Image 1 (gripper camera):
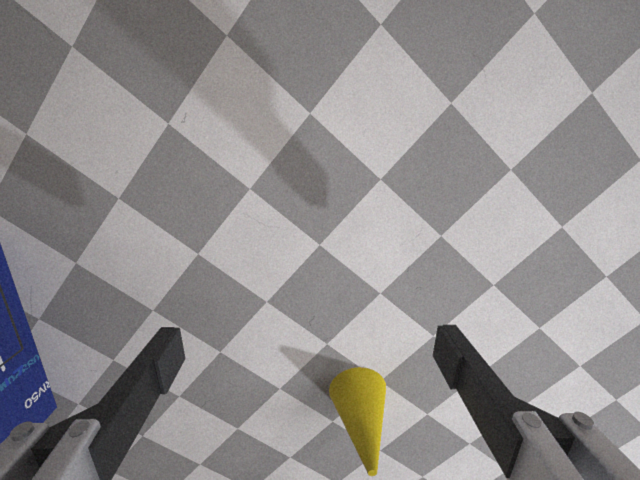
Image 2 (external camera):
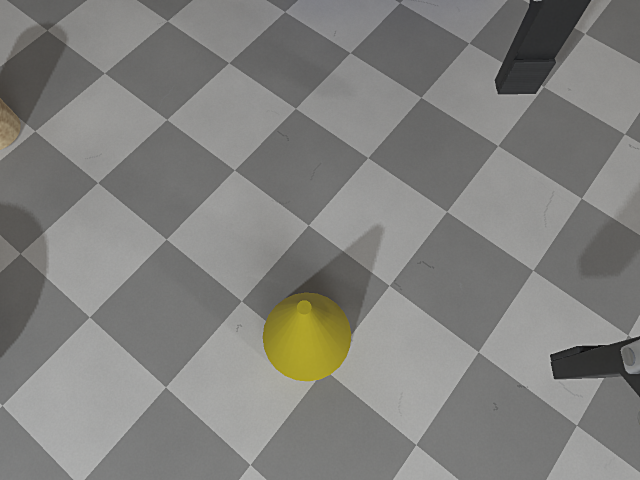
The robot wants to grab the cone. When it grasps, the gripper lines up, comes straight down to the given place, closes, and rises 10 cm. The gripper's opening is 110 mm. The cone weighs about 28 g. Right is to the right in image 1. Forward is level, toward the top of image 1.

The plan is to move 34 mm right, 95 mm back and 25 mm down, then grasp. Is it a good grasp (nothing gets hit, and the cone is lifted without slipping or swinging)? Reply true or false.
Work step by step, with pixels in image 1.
Open fingertips: (279, 441) and (453, 437)
Their height above the table: 37 mm
Way in: clear.
The fingers overlap it by 21 mm from their tips.
Width at the pads: 17 mm
Once gripped, the pads press on it about 20° from head-on.
Weight: about 28 g
Center of mass: (361, 409), 1 mm horizontally from the middle of where it's gripped
The pads can hold that.
Answer: true

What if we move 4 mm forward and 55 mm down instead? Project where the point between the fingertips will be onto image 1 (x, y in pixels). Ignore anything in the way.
(310, 275)

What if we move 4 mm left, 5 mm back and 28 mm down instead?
(302, 314)

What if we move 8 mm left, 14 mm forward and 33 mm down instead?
(294, 277)

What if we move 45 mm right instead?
(411, 339)
